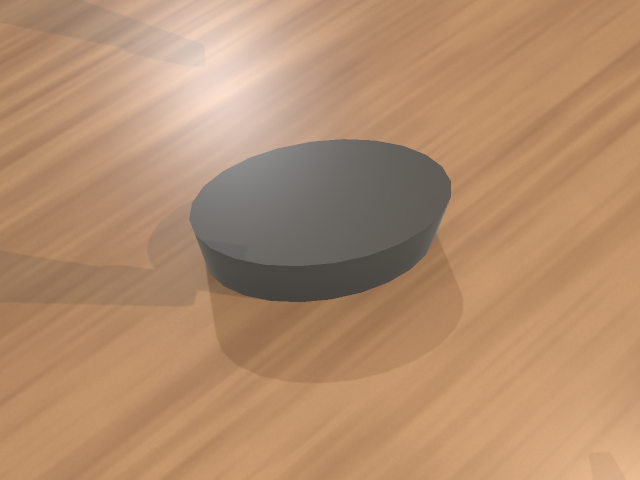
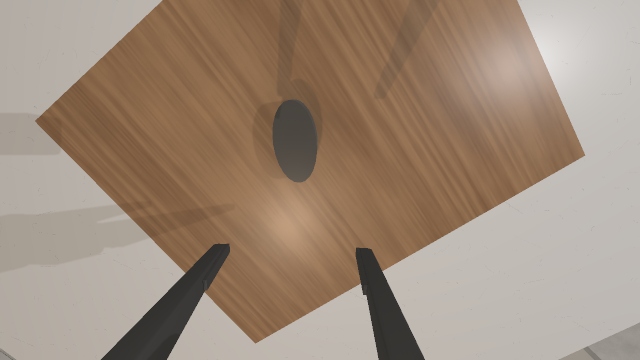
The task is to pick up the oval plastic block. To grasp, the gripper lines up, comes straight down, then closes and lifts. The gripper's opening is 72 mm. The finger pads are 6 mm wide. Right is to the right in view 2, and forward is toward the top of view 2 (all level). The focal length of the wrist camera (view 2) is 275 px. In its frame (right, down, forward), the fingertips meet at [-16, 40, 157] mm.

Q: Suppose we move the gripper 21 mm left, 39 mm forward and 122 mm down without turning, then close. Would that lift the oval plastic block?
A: Yes.

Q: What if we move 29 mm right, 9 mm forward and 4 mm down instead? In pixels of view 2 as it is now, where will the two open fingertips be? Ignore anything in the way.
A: [281, 230] and [406, 233]

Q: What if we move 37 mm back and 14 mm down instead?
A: [242, 285] and [351, 288]

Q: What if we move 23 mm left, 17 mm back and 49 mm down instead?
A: [223, 232] and [317, 235]

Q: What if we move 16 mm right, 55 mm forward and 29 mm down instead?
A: [262, 142] and [380, 146]

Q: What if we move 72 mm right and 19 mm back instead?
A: [354, 276] and [477, 280]

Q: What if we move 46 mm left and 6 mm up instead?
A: [143, 252] and [273, 256]

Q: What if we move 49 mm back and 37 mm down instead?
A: [252, 278] and [347, 281]

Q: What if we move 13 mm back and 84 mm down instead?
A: [262, 209] and [344, 211]
